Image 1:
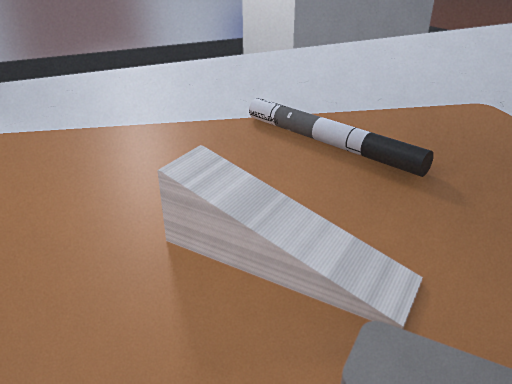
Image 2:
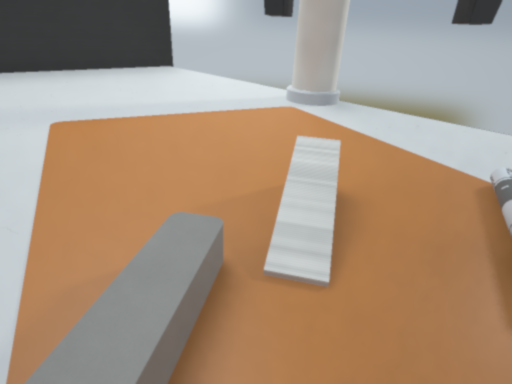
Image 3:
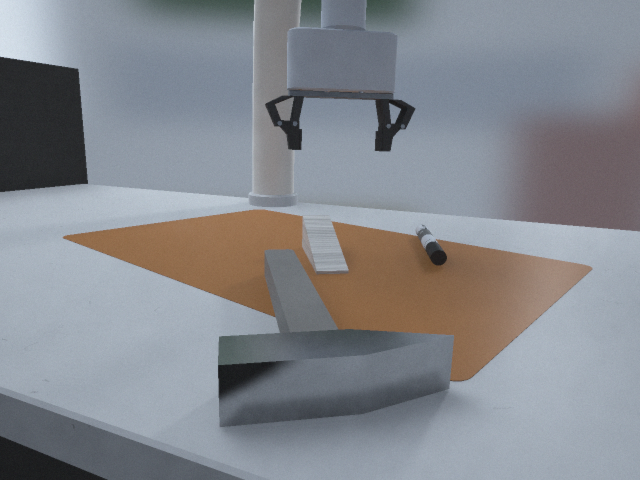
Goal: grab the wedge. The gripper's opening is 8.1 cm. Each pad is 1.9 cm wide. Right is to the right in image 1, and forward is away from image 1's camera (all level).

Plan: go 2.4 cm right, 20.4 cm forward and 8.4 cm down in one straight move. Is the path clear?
Yes.
